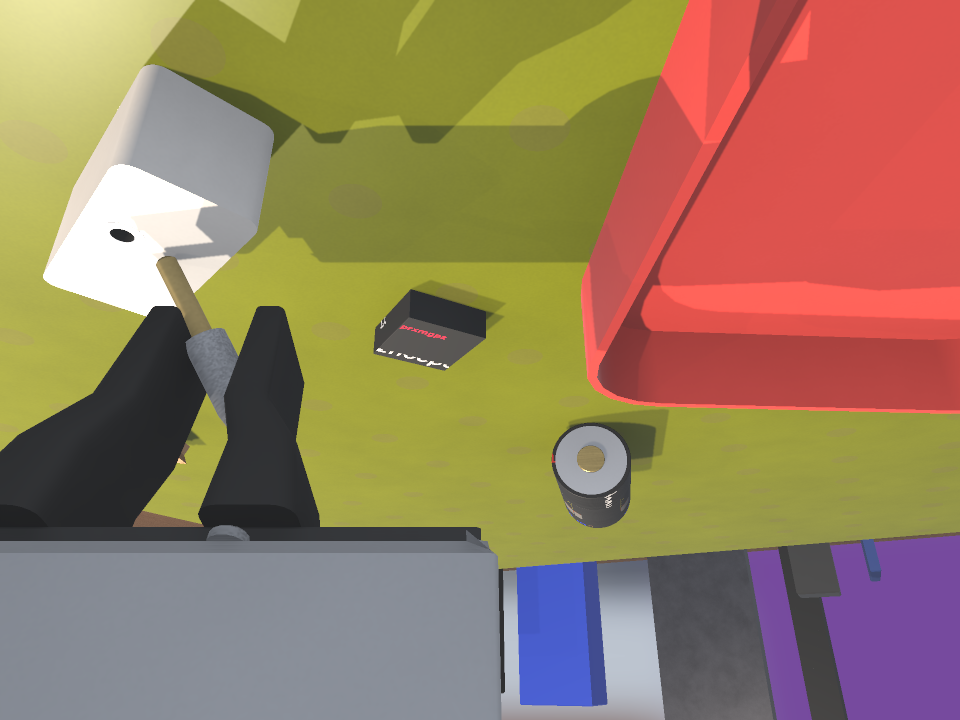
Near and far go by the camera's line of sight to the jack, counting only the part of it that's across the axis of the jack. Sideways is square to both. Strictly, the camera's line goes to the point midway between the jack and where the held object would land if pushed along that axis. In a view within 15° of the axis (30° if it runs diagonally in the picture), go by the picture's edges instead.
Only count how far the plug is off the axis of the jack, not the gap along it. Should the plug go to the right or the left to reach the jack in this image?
The left
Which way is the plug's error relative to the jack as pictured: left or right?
Right
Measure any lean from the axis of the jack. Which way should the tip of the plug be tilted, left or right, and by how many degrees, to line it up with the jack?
Right, 34 degrees
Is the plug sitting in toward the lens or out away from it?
out
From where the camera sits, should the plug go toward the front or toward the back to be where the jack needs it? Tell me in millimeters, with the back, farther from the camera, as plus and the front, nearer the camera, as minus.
-2.8 mm
